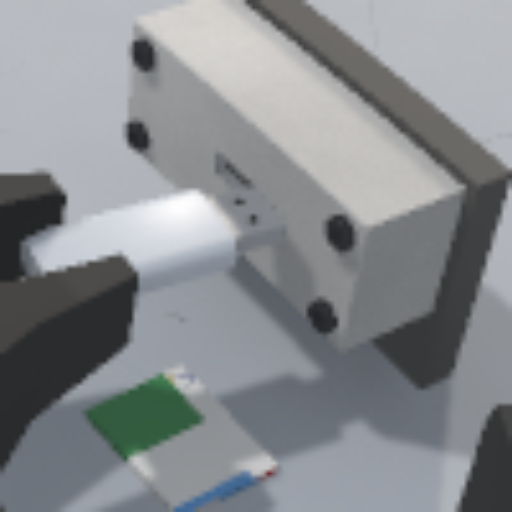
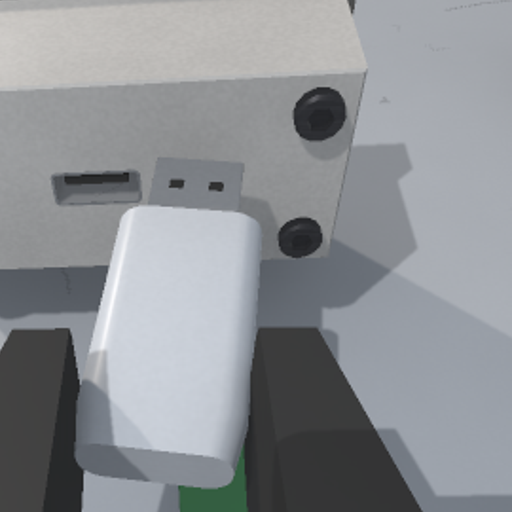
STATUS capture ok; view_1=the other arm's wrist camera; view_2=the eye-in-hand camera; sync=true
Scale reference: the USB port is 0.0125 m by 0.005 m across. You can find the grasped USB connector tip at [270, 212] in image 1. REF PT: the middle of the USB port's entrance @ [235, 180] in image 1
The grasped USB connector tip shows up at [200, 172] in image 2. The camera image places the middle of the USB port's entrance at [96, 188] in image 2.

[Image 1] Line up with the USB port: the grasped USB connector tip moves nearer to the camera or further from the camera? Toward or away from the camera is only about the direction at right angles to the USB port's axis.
Further

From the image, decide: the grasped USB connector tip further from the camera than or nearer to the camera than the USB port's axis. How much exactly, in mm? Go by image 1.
Nearer, 13.7 mm

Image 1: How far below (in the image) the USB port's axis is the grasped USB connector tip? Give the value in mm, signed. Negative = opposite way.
8.3

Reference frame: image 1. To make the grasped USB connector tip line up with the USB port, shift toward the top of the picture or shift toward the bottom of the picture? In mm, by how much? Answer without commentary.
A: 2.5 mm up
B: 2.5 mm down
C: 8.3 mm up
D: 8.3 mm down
C

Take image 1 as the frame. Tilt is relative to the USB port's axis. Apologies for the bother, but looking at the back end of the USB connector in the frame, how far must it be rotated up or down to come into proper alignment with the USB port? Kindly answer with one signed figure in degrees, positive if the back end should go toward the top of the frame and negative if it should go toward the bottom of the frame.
-5°

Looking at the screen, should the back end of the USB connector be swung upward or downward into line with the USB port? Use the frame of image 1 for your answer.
downward

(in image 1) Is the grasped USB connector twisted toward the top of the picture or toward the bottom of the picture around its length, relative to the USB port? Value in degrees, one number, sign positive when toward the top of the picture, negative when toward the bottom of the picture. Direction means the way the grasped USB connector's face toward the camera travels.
-2

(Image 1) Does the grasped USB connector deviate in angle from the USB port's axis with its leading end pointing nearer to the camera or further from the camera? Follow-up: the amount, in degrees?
Nearer, 5°

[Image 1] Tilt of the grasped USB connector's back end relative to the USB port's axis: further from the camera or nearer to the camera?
Further
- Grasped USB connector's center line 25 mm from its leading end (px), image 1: [153, 244]
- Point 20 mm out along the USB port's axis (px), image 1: [151, 211]
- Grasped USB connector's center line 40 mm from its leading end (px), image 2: [163, 403]
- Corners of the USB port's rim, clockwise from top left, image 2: [52, 175], [137, 172], [139, 200], [58, 203]
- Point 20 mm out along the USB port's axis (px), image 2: [89, 284]
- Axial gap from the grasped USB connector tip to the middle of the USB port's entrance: 3.6 mm
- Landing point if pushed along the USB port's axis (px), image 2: [199, 156]
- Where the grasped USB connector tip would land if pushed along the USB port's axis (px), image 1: [285, 206]
